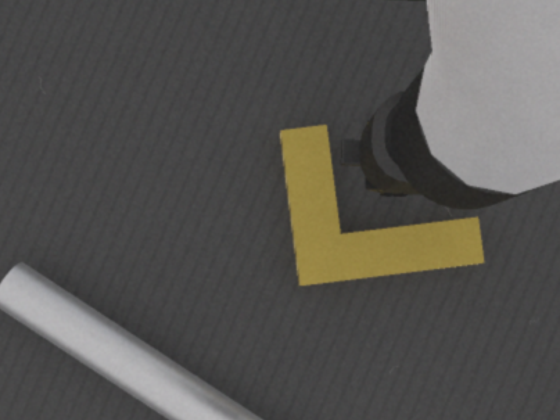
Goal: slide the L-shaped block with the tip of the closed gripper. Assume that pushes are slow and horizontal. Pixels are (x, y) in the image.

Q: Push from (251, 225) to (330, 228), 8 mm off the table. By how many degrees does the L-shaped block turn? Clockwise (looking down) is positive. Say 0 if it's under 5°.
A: 0
